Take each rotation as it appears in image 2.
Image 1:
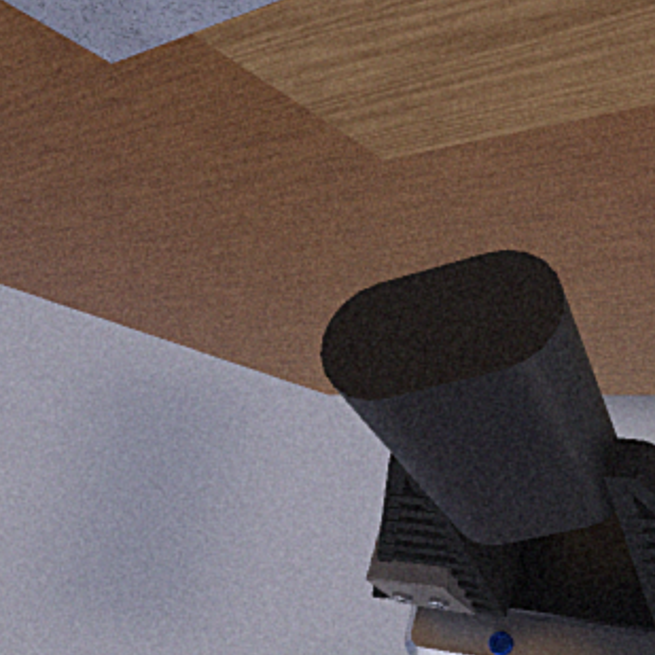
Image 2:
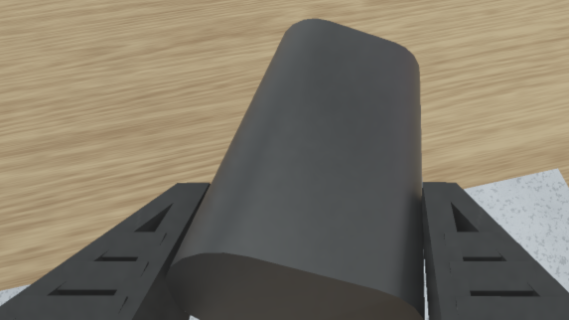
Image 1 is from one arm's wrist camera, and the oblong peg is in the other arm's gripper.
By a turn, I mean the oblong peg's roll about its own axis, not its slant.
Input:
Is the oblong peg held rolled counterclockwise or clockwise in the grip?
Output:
Clockwise
